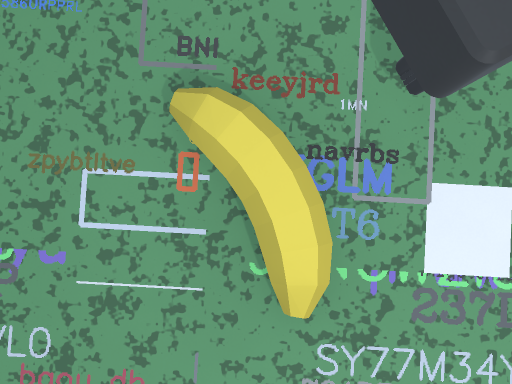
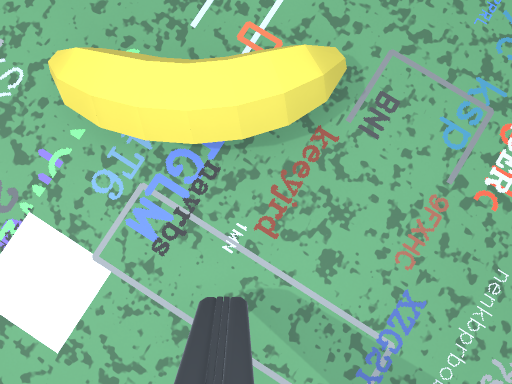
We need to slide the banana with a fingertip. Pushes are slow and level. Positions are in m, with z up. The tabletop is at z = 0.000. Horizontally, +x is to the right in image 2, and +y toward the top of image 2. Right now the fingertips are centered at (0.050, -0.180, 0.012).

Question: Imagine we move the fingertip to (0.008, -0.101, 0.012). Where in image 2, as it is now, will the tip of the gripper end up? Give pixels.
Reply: (93, 45)

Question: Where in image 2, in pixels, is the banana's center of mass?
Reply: (194, 90)

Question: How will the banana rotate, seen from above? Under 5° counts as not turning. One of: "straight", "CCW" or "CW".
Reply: CW

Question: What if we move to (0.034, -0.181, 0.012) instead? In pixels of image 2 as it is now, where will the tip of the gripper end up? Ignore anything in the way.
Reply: (170, 305)

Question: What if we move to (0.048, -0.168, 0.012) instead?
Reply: (217, 261)
